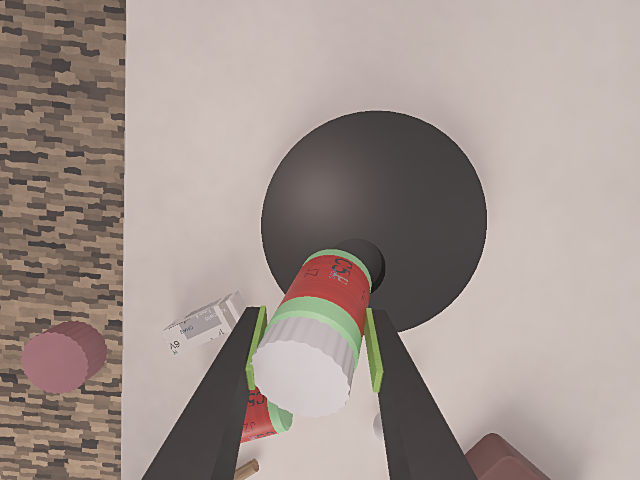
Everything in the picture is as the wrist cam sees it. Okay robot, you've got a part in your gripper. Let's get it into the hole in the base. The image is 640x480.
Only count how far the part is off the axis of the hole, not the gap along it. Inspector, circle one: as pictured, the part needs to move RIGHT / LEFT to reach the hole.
Right
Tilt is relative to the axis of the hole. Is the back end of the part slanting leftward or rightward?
It slants leftward.
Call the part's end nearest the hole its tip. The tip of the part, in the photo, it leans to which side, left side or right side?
right
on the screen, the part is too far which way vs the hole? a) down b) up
b
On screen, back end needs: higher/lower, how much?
Higher, 17°
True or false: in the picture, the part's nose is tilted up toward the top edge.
True
